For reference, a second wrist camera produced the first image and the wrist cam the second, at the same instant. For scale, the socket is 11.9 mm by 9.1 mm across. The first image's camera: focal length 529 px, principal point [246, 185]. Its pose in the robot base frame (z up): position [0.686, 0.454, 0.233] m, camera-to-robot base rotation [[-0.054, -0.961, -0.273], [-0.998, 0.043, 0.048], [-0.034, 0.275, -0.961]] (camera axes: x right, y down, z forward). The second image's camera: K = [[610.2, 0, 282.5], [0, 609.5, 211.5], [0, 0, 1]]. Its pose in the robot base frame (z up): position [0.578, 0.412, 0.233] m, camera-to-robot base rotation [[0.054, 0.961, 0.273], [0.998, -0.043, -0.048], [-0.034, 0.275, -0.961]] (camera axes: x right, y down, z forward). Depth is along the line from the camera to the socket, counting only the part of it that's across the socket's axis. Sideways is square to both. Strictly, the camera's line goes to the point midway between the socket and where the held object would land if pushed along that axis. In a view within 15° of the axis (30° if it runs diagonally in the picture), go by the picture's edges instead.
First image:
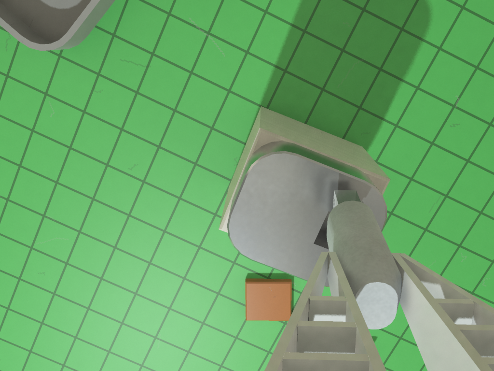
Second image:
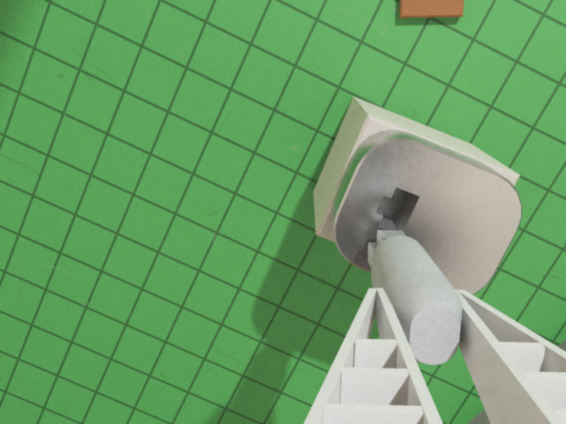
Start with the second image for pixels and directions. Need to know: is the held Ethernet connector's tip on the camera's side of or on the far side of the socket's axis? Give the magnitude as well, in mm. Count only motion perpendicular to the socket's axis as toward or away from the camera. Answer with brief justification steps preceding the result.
The second image: tip at [388, 251], socket at [398, 211]
The first image: tip at [343, 207], socket at [330, 231]
Let g be the gap along the axis, d the offset away from the second image's camera, and s the offset to the right in the second image
s ≈ -6.8 mm
In the second image it looks 8.1 mm out along the axis: 0.31 g + 0.95 d + 0.06 s = 8.1
In the first image it looks -5.7 mm out along the axis: 0.37 g - 0.92 d + 0.11 s = -5.7
Solving: g = 4.9 mm, d = 7.4 mm
Final answer: Far side, 7.4 mm
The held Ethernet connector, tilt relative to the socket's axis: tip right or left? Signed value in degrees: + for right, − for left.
-2
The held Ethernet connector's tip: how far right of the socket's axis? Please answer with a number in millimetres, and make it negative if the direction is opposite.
-6.8
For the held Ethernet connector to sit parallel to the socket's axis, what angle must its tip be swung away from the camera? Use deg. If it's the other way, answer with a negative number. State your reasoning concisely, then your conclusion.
If it were straight, the held Ethernet connector would be seen about 21° from end-on
It's seen about 18° from end-on
Its rear end leans 21 - 18 = 3° towards the camera, so its tip points away from the camera
Final answer: -3
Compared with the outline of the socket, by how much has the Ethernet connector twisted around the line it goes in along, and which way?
Anticlockwise, 21°.
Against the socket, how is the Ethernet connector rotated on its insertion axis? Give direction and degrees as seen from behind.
Anticlockwise 21°
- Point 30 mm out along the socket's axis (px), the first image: [344, 271]
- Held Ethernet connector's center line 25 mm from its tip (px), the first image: [355, 243]
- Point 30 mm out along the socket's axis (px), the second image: [418, 248]
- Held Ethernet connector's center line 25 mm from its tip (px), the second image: [405, 281]
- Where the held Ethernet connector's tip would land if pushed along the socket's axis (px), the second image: [386, 245]
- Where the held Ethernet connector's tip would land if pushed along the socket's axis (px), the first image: [341, 202]
